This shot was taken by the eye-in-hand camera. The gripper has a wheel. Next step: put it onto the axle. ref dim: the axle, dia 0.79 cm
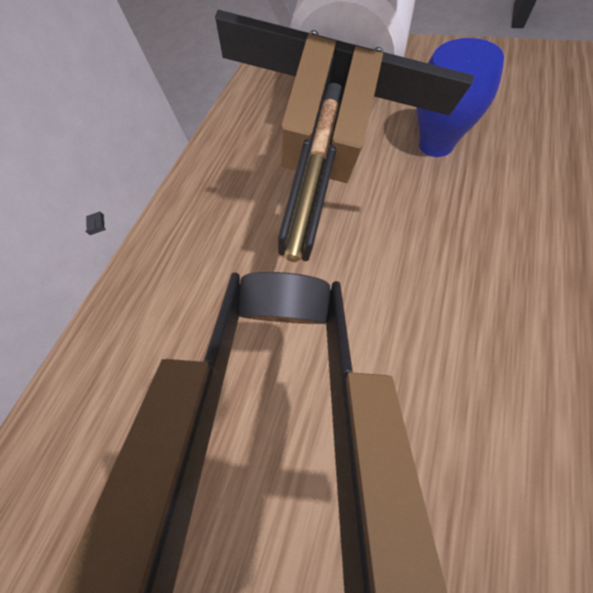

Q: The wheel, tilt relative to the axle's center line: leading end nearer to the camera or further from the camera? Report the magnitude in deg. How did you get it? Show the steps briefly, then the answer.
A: If it were straight, the wheel would be seen about 76° from end-on
It's seen about 79° from end-on
Its tail end leans 79 - 76 = 3° further from the camera, so its leading end points nearer to the camera
Answer: nearer, 3 degrees

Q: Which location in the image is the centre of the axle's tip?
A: (291, 260)

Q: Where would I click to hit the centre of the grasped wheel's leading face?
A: (285, 281)

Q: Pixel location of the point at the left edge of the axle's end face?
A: (286, 258)

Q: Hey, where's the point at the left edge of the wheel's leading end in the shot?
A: (241, 277)

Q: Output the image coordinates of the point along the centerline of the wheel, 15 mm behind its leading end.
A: (283, 313)

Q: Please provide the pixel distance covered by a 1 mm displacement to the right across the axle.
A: 2.2

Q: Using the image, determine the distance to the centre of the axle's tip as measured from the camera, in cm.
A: 13.9 cm

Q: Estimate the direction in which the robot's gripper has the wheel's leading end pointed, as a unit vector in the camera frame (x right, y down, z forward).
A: [0.08, -0.99, 0.14]

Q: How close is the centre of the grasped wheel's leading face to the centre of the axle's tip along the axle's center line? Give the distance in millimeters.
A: 9.9 mm

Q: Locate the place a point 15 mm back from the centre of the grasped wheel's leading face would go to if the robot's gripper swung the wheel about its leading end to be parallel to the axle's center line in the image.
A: (278, 312)

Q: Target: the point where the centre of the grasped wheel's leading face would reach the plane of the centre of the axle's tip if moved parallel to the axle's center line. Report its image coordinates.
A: (290, 262)
